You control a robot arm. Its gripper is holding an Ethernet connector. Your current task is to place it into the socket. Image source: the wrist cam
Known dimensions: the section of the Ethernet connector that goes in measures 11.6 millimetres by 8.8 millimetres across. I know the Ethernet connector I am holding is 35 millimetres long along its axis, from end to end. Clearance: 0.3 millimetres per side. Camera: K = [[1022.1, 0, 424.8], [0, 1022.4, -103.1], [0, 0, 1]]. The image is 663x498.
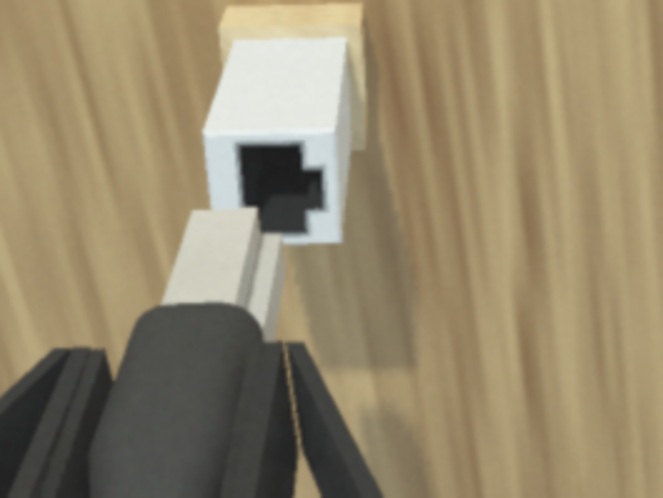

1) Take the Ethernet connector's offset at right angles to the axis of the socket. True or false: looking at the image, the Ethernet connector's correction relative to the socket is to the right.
True
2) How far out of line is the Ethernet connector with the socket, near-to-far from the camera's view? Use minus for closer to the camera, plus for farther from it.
-0.9 mm
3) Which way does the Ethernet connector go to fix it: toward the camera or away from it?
Away from the camera, 0.9 mm.
